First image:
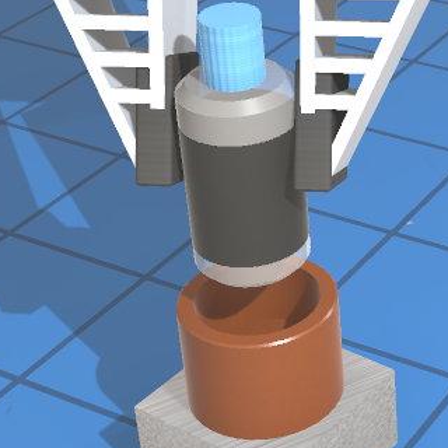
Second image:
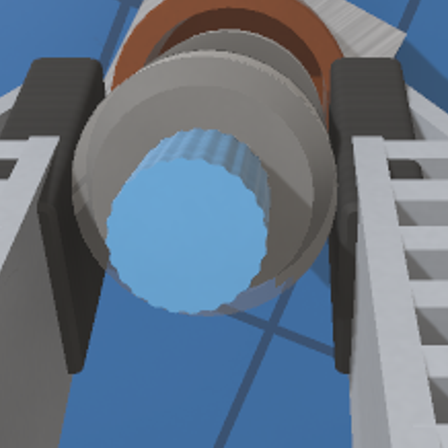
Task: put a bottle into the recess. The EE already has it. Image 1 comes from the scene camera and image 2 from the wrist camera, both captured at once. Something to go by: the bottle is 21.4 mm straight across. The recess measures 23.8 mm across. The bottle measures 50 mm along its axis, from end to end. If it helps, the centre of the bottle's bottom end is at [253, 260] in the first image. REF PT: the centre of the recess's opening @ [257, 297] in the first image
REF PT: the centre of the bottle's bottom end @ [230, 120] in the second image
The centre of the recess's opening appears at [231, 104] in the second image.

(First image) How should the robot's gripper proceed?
Shift the bottle 0.9 mm nearer to the camera. Then push it straight in.
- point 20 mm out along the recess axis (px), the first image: [248, 207]
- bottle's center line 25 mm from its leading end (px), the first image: [241, 143]
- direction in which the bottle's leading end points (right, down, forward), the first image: [0.01, 0.88, 0.48]
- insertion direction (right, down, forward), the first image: [0.01, 0.88, 0.48]
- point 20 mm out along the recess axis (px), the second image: [221, 130]
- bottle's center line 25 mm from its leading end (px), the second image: [214, 162]
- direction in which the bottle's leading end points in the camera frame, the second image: [0.00, -0.20, 0.98]
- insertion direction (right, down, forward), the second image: [0.00, -0.20, 0.98]
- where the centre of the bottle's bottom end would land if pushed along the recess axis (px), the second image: [234, 111]
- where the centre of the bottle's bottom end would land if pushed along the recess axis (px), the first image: [256, 294]
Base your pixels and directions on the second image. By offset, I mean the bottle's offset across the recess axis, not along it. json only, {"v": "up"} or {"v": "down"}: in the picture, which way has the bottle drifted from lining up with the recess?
{"v": "down"}
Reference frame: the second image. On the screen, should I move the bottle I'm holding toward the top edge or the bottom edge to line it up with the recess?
top
